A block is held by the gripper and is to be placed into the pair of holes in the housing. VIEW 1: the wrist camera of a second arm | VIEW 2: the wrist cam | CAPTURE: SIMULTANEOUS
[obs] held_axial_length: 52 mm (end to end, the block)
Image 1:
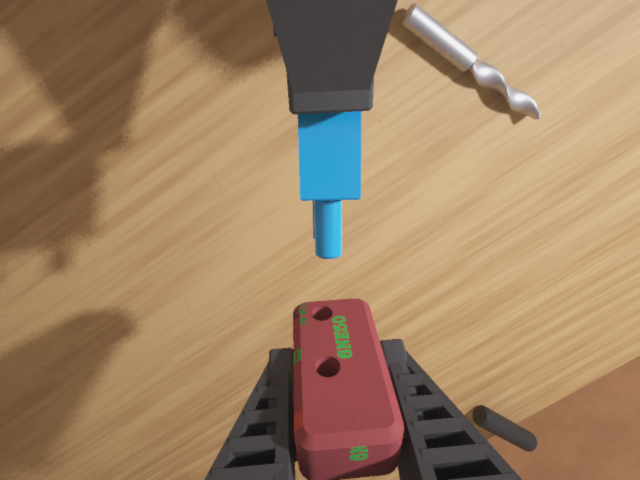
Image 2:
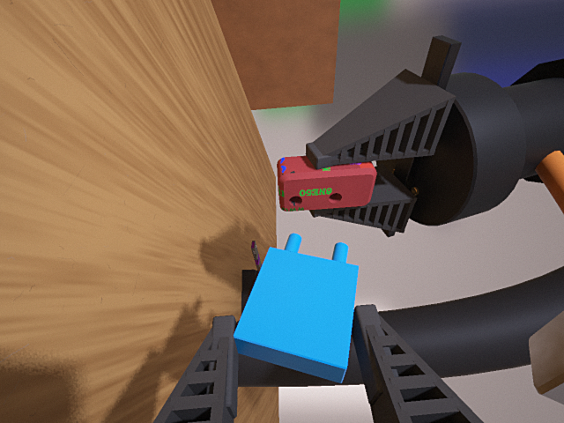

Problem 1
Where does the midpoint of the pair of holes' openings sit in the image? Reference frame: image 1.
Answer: (324, 337)

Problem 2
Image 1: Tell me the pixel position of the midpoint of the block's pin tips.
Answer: (325, 247)

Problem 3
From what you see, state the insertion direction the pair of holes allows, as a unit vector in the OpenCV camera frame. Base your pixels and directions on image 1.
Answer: [0.04, 0.86, 0.52]

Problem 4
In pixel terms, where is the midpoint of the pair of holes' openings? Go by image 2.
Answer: (315, 199)

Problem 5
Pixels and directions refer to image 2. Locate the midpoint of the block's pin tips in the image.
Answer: (318, 241)

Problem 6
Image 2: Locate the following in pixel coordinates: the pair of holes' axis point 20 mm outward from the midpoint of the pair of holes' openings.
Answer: (322, 228)

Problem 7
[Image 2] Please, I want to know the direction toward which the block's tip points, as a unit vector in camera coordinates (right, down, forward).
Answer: [0.27, -0.65, 0.71]

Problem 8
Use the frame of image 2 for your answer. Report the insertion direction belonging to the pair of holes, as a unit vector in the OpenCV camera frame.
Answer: [-0.08, -0.69, 0.72]

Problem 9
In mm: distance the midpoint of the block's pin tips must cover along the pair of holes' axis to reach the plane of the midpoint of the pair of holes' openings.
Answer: 28.6 mm

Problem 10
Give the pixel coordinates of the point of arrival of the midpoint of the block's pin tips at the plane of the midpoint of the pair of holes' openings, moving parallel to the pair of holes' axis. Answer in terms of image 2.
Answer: (308, 198)

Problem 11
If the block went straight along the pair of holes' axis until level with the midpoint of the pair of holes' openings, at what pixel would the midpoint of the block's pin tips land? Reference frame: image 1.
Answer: (328, 328)

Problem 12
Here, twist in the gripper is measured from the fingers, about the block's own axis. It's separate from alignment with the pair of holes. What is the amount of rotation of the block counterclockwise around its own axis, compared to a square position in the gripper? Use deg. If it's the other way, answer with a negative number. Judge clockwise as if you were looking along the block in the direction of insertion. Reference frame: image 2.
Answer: -0.4

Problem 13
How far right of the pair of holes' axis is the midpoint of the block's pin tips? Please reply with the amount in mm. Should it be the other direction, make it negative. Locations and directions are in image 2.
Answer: -3.0

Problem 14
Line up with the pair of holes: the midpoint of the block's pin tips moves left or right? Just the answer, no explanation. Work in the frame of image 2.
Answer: right

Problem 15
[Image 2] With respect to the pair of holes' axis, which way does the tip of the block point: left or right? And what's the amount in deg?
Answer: right, 19.2°

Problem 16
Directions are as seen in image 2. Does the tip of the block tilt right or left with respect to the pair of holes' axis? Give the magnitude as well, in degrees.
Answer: right, 19.2°

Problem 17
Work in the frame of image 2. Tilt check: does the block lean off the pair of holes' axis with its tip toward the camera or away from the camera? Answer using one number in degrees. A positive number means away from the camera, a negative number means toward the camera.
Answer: 6.8

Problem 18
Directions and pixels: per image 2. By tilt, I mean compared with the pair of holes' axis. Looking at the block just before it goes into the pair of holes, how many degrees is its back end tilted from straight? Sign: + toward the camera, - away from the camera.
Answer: +6.8°

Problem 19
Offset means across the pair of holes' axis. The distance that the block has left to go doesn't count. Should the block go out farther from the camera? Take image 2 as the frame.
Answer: Yes

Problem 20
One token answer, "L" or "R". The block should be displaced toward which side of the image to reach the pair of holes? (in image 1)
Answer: L

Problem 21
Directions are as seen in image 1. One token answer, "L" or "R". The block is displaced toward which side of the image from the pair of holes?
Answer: R
